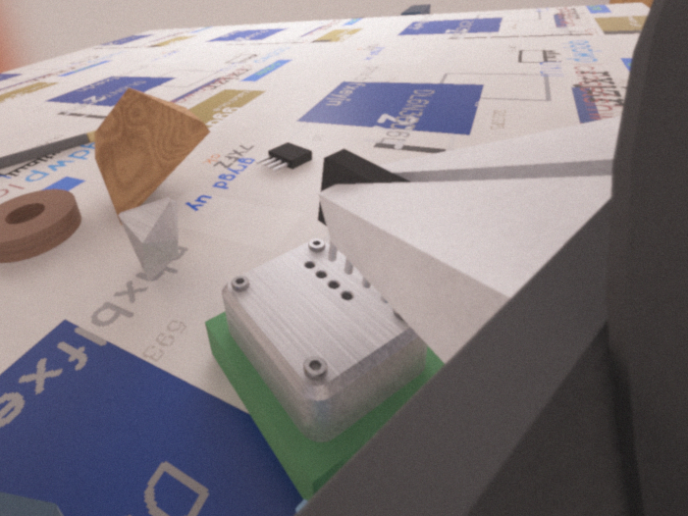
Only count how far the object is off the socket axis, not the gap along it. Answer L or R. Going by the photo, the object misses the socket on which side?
R
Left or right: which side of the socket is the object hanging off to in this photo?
right
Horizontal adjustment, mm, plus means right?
-7.1 mm
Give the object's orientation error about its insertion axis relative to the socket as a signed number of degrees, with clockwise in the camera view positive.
-6°
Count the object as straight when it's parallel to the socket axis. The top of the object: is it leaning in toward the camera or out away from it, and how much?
In toward the camera, 5 degrees
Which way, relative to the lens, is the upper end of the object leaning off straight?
Toward the lens
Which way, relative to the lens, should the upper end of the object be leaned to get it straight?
Away from the lens
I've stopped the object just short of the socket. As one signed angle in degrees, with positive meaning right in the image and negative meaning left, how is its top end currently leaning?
7°
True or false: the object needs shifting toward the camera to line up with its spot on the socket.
False
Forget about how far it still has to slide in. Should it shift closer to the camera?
No
